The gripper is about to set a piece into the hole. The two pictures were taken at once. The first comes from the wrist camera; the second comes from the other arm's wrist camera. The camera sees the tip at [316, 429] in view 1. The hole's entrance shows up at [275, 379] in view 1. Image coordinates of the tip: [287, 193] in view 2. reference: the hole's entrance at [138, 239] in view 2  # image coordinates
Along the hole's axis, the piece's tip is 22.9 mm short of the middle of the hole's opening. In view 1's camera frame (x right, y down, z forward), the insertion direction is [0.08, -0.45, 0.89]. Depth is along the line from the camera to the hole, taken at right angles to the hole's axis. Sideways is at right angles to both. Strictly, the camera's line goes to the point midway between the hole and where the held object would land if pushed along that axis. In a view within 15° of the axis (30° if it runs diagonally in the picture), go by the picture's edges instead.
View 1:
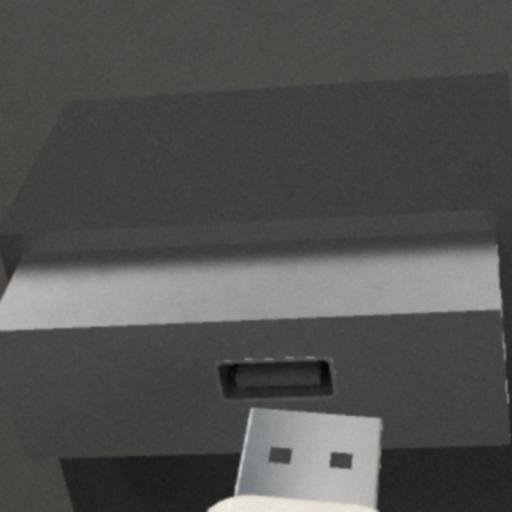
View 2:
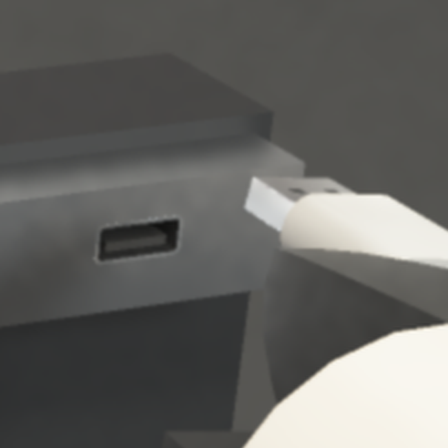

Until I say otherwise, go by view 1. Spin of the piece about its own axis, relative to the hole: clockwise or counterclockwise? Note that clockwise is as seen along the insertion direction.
Clockwise
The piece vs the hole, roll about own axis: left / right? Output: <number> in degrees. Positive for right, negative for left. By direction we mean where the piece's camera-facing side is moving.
9
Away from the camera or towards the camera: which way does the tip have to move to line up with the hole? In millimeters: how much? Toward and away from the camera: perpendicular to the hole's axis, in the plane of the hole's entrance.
Away, 15.8 mm
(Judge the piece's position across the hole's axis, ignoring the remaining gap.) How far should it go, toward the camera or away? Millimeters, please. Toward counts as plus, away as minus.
-15.8 mm
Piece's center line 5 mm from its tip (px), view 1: [310, 471]
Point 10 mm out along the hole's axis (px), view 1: [264, 444]
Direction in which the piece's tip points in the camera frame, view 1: [0.08, -0.45, 0.89]
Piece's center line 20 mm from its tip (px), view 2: [373, 247]
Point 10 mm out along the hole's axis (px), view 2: [171, 264]
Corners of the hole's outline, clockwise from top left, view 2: [100, 228], [180, 217], [176, 251], [97, 262]
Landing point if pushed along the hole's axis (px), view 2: [202, 140]
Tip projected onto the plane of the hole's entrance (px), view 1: [335, 275]
